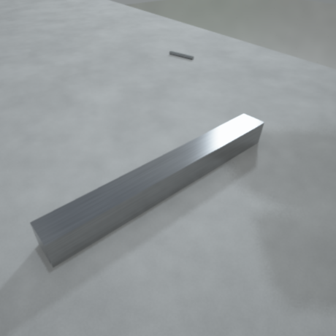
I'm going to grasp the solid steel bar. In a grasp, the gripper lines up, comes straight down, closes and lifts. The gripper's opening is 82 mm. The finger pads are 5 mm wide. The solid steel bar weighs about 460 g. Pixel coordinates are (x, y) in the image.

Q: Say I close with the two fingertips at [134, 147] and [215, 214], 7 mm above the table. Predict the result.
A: It's held firmly, and lifts cleanly.
